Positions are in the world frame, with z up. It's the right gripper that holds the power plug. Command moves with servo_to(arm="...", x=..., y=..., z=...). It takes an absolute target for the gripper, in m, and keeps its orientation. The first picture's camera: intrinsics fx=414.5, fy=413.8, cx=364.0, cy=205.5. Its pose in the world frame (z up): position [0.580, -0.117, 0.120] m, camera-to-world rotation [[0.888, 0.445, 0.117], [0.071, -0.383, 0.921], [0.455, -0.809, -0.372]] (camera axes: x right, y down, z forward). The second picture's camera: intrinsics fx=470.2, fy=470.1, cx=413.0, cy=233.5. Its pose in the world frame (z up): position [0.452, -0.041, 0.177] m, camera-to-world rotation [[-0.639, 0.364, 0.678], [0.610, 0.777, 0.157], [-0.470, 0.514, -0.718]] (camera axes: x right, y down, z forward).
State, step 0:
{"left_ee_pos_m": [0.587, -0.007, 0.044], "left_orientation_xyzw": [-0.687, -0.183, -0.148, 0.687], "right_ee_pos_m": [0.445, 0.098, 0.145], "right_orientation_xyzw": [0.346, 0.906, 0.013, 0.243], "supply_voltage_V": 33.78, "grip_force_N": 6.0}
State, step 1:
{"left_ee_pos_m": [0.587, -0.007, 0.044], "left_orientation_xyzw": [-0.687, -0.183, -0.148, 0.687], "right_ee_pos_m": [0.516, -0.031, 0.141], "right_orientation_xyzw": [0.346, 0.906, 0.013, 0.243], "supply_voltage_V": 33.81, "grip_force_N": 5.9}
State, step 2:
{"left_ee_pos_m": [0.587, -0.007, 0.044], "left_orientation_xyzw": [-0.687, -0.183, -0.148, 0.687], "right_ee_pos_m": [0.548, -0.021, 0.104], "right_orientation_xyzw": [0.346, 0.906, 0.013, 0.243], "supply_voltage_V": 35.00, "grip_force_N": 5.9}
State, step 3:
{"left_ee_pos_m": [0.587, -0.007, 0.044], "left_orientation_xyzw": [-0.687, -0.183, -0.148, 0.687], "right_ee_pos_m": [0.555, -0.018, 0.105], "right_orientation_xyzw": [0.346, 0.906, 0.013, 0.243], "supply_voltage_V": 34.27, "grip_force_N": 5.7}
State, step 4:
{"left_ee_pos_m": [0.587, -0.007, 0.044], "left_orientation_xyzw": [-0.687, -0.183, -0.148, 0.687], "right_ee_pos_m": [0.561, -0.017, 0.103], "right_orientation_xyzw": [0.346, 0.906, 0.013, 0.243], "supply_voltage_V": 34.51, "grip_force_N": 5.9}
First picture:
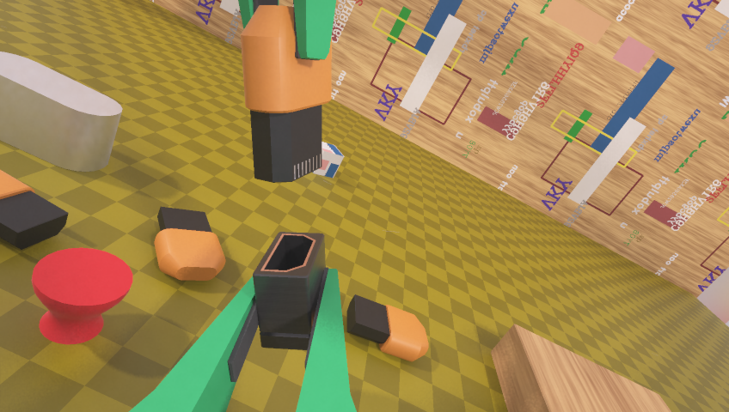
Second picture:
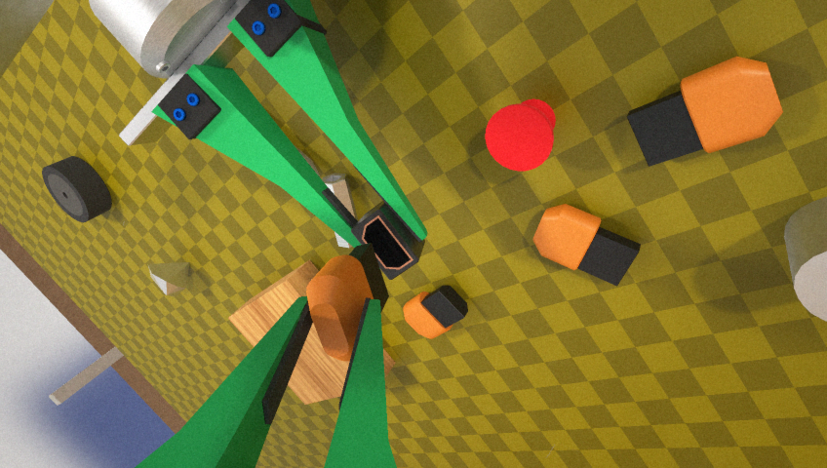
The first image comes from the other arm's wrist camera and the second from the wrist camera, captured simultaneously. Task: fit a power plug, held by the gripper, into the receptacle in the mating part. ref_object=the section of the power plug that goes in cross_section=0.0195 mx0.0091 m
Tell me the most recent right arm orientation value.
[0.346, 0.906, 0.013, 0.243]
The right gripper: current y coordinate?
-0.017 m
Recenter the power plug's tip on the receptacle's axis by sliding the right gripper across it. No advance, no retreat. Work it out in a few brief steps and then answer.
Now at [0.561, -0.017, 0.103]
Move by [-0.002, 0.000, -0.001]
x: 0.561 - 0.002 = 0.559
y: -0.017 + 0.000 = -0.017
z: 0.103 - 0.001 = 0.102
Answer: servo_to(arm="right", x=0.559, y=-0.017, z=0.102)
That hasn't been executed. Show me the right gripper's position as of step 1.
[0.516, -0.031, 0.141]
